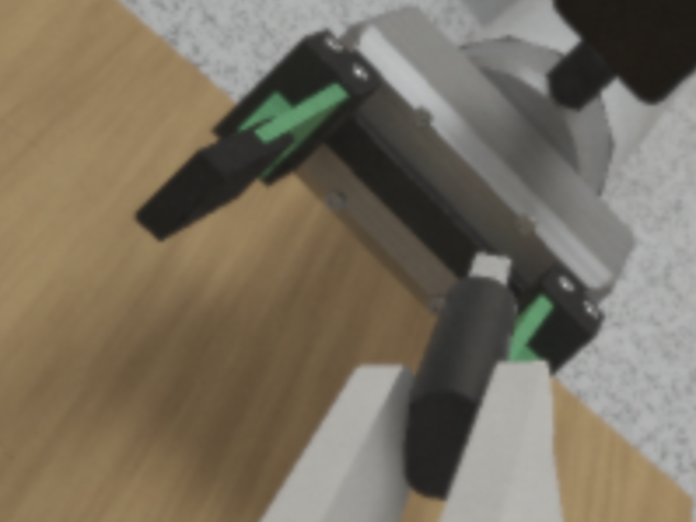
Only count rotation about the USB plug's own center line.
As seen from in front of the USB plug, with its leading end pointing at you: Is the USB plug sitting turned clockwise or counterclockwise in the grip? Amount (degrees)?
Counterclockwise, 12°
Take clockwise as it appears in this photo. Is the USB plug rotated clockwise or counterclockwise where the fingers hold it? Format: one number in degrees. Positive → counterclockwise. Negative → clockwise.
-12
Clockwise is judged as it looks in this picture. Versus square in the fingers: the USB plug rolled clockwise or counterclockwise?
Clockwise
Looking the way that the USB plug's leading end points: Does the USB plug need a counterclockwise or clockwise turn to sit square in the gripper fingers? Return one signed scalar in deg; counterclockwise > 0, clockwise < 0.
+12
